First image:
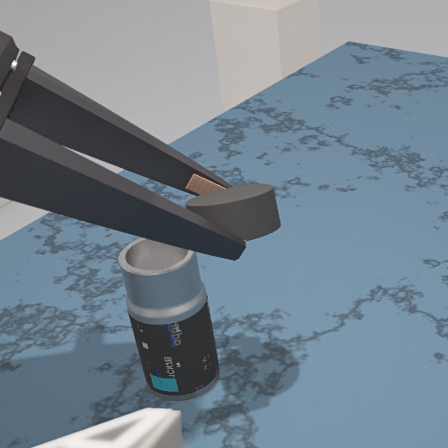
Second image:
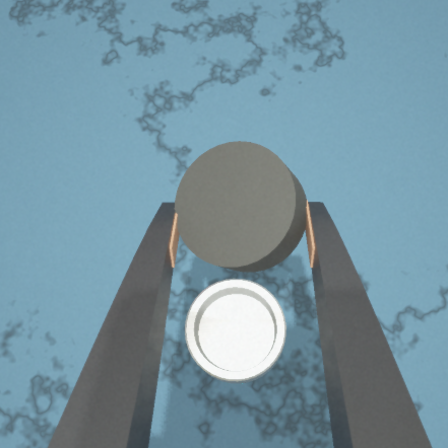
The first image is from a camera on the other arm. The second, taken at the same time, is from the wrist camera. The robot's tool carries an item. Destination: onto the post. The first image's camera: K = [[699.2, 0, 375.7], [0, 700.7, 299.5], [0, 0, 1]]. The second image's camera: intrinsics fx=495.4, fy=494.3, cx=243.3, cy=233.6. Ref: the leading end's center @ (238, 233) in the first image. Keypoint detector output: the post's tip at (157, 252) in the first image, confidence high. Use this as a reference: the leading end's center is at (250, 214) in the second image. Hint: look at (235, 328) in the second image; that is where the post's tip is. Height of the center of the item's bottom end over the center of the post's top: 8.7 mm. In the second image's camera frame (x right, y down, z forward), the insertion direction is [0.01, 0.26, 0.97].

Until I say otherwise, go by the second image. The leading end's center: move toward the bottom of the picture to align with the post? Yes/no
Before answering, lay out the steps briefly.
Leading end at (250, 214), post at (235, 328)
Gap along the axis ≈ 8.7 mm
Pushed straight on, it lands at (250, 221)
Its miss has a component of 106.7 px toward the top of the picture
Scale that way ≈ 2.81 px/mm
Offset = 106.7 / 2.81 = 38.0 mm
Answer: yes
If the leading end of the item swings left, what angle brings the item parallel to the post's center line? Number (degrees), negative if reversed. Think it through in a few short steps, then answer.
Leading end at (250, 214)
10 mm back along its center line: (241, 208)
If it were straight, that would be at (250, 205)
The difference has a component of 9.8 px left
At about 3.09 px/mm, that's 9.8 / 3.09 = 3.2 mm
Its top leans asin(3.2 / 10) = 19° that way, so its leading end points right
Answer: 19
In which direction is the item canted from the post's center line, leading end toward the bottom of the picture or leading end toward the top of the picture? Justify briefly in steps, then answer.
Leading end at (250, 214)
10 mm back along its center line: (241, 208)
If it were straight, that would be at (250, 205)
The difference has a component of 2.6 px toward the bottom of the picture
At about 2.93 px/mm, that's 2.6 / 2.93 = 0.9 mm
Its top leans asin(0.9 / 10) = 5° that way, so its leading end points toward the top of the picture
Answer: up
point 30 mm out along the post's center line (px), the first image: (144, 195)
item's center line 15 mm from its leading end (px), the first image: (231, 201)
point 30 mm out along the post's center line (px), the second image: (232, 320)
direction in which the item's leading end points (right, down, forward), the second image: [0.33, 0.16, 0.93]
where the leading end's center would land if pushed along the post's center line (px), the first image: (240, 249)
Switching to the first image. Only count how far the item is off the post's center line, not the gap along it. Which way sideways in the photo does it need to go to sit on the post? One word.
left
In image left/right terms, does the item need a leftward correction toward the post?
Yes
